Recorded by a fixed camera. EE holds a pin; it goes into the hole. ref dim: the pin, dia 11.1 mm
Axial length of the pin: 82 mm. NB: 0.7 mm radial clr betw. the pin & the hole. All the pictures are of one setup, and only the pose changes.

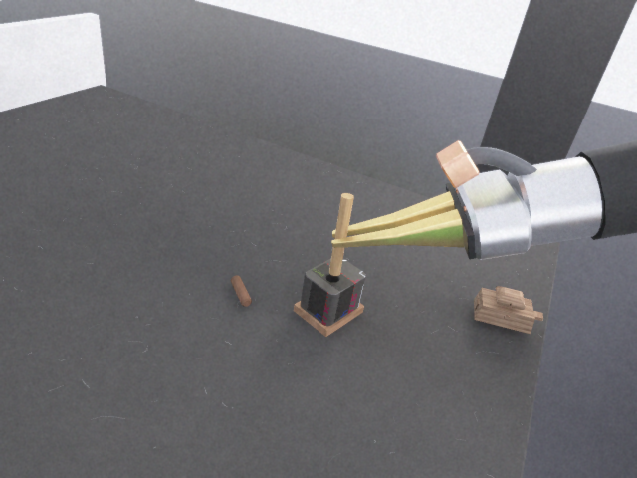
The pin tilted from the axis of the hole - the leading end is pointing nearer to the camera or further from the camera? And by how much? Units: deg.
3 degrees nearer

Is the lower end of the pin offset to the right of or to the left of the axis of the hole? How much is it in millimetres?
1 mm right
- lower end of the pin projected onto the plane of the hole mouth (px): [334, 276]

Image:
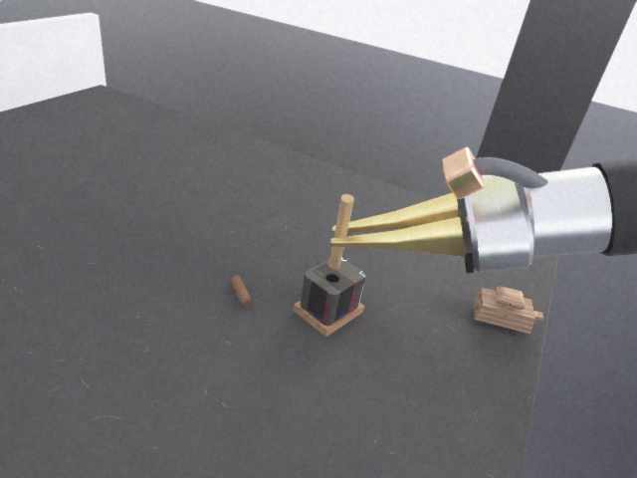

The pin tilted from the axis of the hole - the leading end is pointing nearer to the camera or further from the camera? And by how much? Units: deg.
9 degrees further
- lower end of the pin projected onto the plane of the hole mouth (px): [332, 273]

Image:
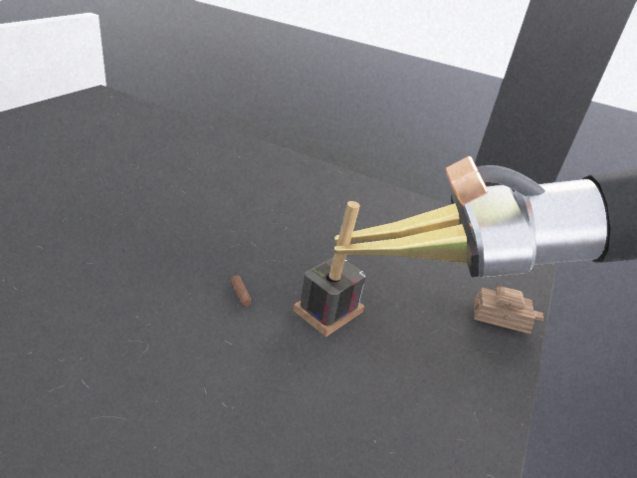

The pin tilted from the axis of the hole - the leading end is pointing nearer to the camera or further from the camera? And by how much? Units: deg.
1 degree further

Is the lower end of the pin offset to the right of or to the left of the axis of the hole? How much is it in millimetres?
2 mm right
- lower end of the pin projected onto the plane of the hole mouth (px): [334, 278]

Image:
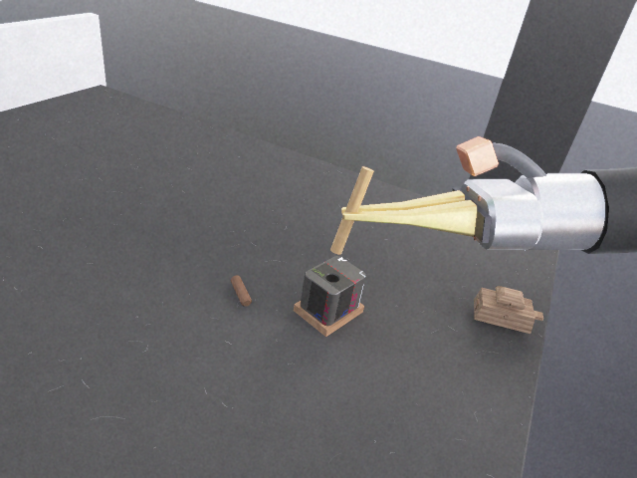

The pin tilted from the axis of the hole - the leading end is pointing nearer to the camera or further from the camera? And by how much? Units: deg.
16 degrees nearer

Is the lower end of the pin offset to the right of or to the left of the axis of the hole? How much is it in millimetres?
1 mm left
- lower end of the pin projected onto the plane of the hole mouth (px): [331, 276]

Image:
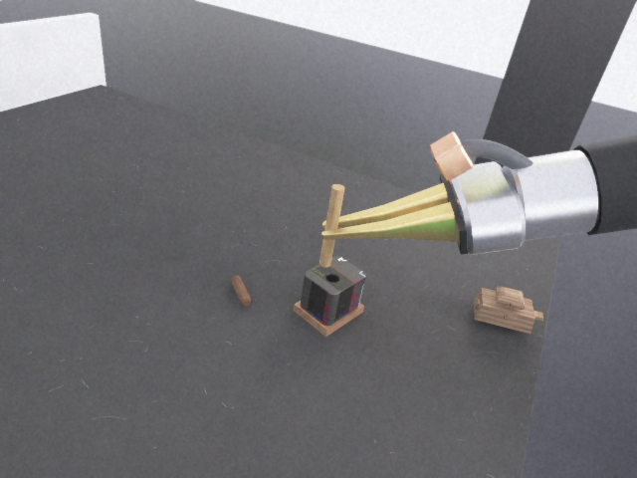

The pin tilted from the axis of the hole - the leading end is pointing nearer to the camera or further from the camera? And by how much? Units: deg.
0 degrees

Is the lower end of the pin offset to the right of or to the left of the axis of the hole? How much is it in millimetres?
9 mm left
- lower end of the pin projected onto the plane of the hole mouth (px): [322, 276]

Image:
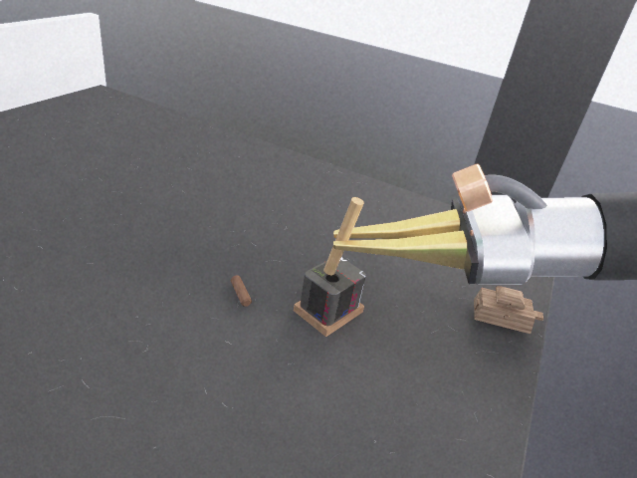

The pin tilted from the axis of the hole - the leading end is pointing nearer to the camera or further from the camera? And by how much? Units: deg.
1 degree further

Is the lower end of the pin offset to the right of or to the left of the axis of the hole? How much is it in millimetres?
4 mm left
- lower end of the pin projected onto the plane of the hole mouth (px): [328, 277]
